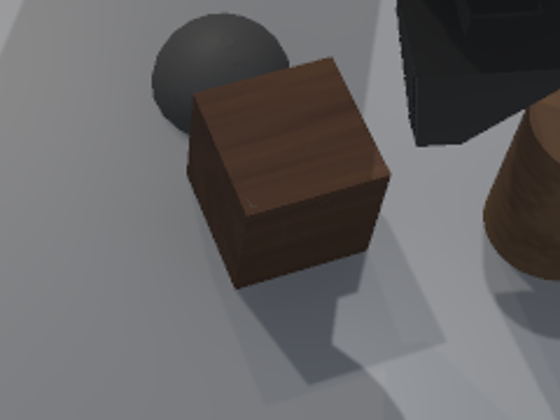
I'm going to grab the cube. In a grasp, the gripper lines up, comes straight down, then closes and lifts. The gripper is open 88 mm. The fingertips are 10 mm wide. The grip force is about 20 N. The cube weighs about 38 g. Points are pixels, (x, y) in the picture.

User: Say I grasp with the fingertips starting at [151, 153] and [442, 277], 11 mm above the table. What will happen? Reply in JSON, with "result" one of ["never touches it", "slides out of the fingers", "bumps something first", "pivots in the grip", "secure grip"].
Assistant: {"result": "secure grip"}
